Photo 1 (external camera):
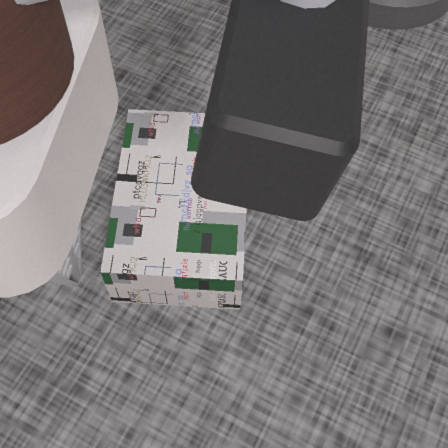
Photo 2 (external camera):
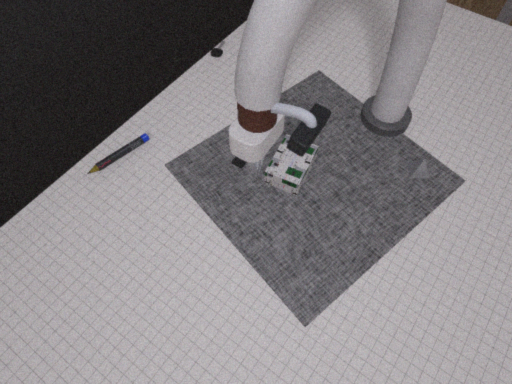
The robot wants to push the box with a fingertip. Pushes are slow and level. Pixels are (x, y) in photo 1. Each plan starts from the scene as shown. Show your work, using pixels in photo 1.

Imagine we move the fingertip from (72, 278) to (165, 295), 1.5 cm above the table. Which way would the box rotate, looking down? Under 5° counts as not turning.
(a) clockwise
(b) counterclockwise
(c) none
Center of mass: (182, 206)
Looking along the push, its line passes 4.5 cm right of the center of mass.
Pushing on the right turns it counterclockwise.
Answer: b

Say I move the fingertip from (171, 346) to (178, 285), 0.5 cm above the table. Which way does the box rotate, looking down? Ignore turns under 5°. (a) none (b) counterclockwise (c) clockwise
Center of mass: (182, 206)
The line of the push goes through the center of mass.
That leaves almost no lever to turn it.
Answer: a

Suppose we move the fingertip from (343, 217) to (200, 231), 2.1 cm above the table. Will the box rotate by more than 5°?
Center of mass: (182, 206)
Looking along the push, its line passes 1.6 cm left of the center of mass.
Pushing on the left turns it clockwise.
Answer: Yes.

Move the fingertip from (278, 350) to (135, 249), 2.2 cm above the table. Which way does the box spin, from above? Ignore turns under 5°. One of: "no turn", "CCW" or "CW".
Center of mass: (182, 206)
Looking along the push, its line passes 3.3 cm left of the center of mass.
Pushing on the left turns it clockwise.
Answer: CW

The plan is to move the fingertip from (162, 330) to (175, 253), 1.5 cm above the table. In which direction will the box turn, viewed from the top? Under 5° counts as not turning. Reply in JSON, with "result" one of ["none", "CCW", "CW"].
Center of mass: (182, 206)
The line of the push goes through the center of mass.
That leaves almost no lever to turn it.
Answer: {"result": "none"}

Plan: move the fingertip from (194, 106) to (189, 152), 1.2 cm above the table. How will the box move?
Center of mass: (182, 206)
The line of the push goes through the center of mass.
That leaves almost no lever to turn it.
Answer: It slides along with almost no turn.
